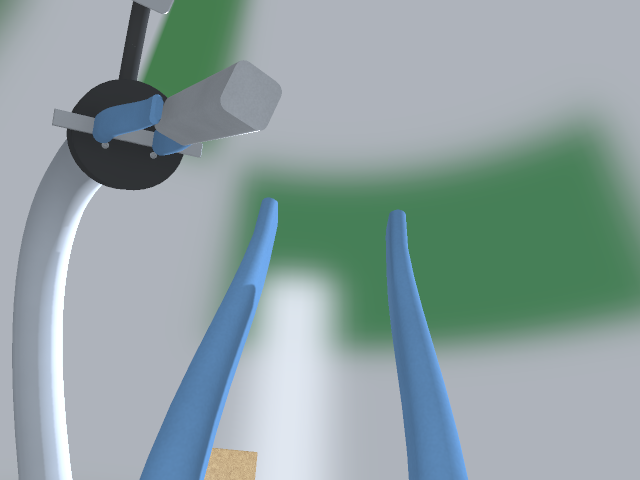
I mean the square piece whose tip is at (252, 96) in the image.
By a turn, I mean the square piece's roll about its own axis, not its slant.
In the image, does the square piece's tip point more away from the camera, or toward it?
toward
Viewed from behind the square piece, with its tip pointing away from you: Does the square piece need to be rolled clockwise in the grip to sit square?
yes
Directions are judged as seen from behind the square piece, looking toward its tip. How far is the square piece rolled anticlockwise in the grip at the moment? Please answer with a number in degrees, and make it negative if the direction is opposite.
17.1
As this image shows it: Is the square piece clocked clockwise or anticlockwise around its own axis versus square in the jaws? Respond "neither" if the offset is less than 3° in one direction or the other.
clockwise
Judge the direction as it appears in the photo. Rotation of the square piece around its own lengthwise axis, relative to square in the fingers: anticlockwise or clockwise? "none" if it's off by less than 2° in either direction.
clockwise
